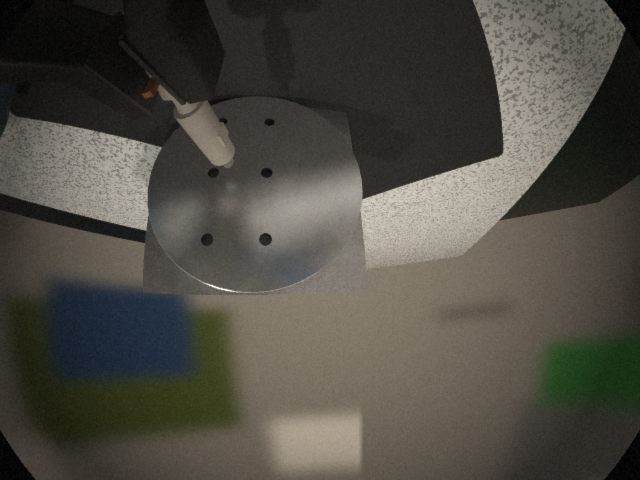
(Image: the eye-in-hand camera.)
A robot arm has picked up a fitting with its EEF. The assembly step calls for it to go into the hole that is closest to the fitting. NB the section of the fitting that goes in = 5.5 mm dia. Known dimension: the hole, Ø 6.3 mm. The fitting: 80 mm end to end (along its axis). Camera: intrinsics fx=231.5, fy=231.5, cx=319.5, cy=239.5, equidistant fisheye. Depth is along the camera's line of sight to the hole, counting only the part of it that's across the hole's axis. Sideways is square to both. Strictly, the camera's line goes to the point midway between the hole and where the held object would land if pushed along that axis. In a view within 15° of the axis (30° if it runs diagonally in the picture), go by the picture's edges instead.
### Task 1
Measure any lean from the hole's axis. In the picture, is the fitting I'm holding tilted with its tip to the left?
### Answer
No
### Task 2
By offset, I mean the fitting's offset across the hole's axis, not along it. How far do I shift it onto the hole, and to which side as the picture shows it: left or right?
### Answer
9 mm to the left
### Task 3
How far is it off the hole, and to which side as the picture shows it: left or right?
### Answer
9 mm to the right
